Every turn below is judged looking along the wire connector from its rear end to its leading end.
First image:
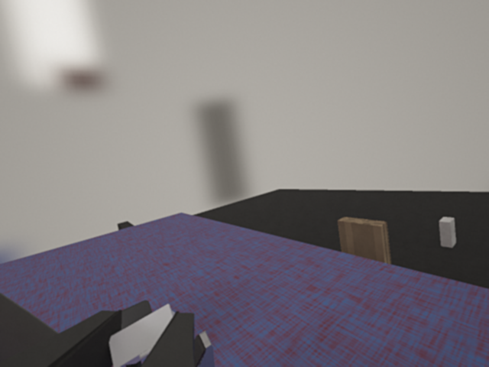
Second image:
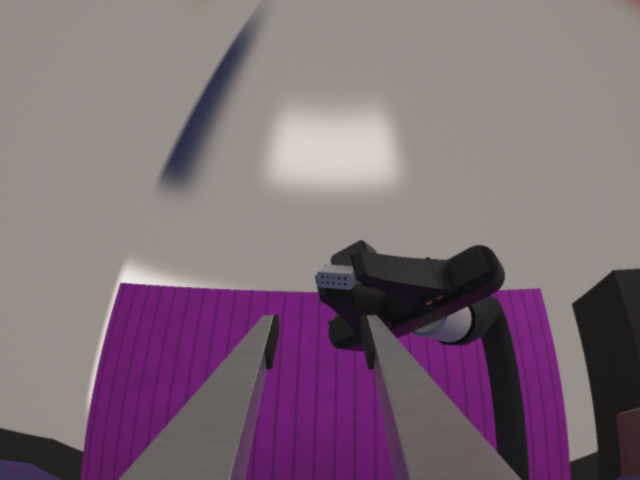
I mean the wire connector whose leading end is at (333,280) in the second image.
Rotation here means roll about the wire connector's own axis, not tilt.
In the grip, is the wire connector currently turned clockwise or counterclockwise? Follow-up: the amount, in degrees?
Counterclockwise, 31.5 deg
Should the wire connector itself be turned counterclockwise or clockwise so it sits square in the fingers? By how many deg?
Clockwise, 31.5 deg
